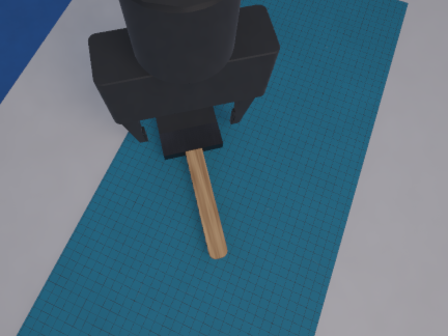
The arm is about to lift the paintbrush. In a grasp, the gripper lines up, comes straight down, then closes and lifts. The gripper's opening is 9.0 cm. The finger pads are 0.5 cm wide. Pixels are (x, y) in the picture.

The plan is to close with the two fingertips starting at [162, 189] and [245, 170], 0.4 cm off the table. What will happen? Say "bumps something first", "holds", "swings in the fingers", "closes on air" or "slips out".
holds
